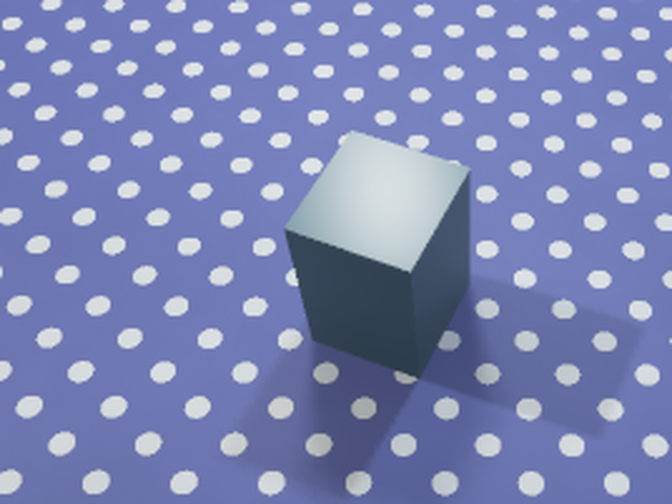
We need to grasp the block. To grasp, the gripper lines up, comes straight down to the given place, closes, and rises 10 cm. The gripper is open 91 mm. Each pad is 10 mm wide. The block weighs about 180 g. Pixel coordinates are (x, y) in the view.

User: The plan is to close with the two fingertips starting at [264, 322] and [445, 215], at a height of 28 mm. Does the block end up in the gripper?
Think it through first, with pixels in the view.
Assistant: Way in: clear.
The fingers overlap it by 44 mm from their tips.
Width at the pads: 63 mm
Once gripped, the pads press on it about 10° from head-on.
Weight: about 180 g
Center of mass: [386, 259], 12 mm horizontally from the middle of where it's gripped
The pads can hold that.
Answer: Yes.
